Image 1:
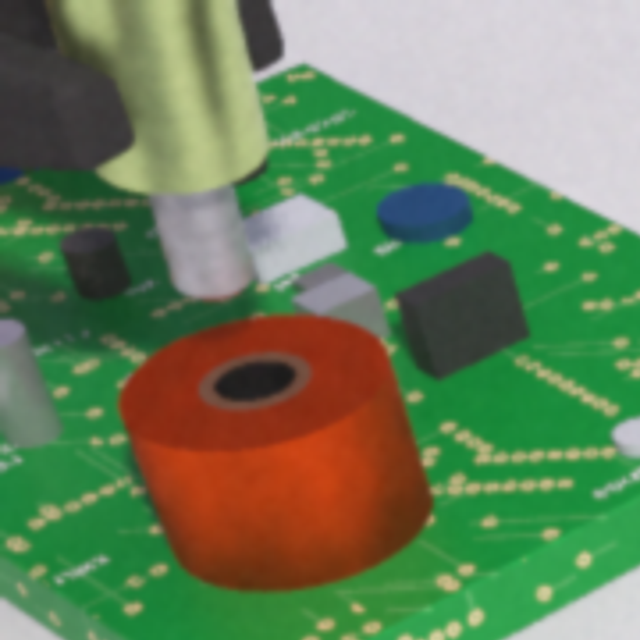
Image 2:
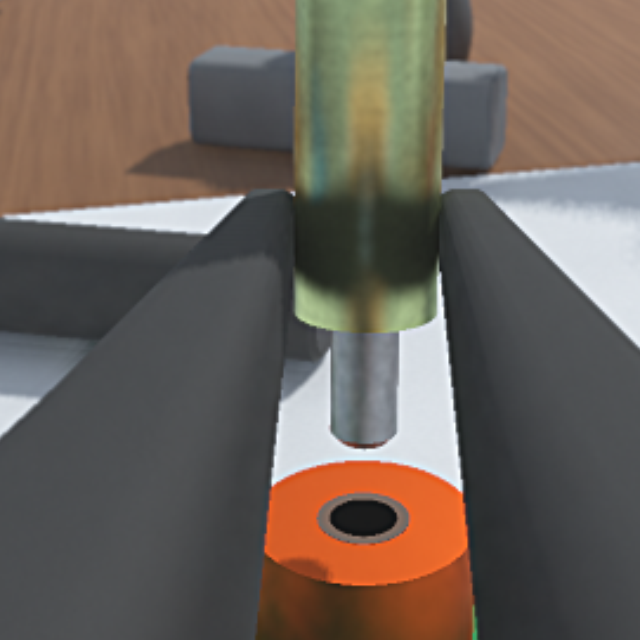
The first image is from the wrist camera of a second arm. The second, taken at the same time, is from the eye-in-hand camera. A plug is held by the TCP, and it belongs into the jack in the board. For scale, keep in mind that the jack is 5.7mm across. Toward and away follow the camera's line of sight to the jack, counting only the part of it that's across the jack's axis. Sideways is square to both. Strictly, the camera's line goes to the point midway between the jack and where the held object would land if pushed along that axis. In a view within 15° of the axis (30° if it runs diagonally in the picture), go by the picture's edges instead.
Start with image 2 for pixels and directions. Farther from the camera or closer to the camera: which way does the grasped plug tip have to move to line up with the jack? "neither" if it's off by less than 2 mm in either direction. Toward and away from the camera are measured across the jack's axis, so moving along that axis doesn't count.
neither
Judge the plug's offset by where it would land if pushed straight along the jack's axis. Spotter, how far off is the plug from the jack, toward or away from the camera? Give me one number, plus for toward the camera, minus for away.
+0.6 mm
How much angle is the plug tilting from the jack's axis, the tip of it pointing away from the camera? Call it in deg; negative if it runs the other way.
-7
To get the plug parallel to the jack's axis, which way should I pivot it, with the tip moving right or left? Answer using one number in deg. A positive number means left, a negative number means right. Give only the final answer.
-1
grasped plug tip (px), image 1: (215, 284)
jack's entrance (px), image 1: (255, 381)
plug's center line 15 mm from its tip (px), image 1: (166, 96)
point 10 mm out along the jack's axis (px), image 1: (212, 258)
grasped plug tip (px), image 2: (363, 439)
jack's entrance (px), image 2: (363, 517)
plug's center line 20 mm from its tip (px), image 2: (367, 200)
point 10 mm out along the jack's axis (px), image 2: (363, 411)
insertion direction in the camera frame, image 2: [0.01, 0.94, 0.34]
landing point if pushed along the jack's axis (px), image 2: (363, 521)
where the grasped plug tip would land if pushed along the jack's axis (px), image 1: (248, 379)
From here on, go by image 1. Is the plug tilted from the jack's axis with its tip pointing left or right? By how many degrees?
4° left
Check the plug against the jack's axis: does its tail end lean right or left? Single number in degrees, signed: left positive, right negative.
-4
